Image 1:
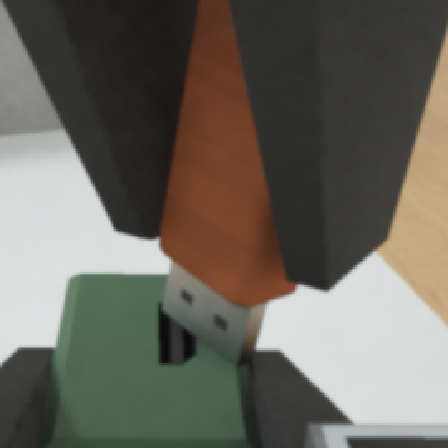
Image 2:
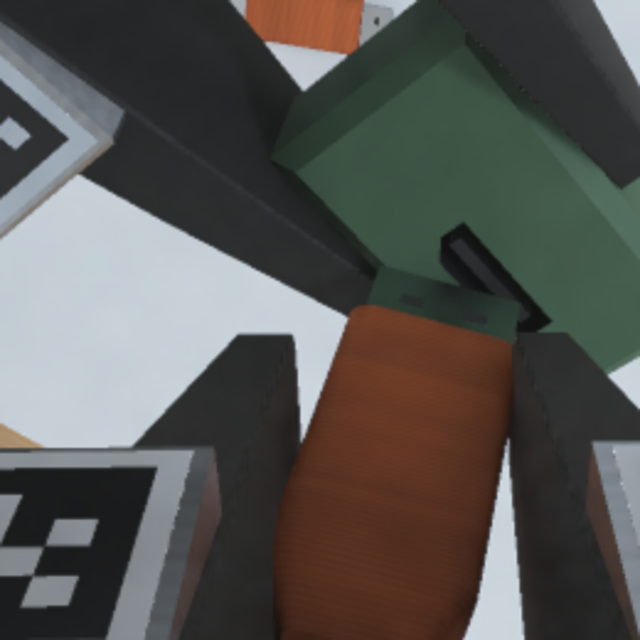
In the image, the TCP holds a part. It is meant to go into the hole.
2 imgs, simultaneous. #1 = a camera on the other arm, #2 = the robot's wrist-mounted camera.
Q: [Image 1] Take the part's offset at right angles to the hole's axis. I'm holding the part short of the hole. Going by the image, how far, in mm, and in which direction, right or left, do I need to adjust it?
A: 4.2 mm, left
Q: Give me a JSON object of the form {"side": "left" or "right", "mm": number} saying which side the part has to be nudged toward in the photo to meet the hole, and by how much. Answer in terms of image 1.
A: {"side": "left", "mm": 4.2}
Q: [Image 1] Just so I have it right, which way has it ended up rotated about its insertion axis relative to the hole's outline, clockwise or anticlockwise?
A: Anticlockwise
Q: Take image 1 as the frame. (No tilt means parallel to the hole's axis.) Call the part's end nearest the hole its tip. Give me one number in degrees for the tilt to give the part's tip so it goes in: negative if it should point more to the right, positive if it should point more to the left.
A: -8°
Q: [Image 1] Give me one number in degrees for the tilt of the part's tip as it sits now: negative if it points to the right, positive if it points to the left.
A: +8°
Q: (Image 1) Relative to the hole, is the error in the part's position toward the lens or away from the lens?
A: Toward the lens
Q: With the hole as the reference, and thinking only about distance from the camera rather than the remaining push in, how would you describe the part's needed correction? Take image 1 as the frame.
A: Further from the camera
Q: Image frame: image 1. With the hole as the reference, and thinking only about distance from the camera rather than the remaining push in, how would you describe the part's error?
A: Closer to the camera than the target
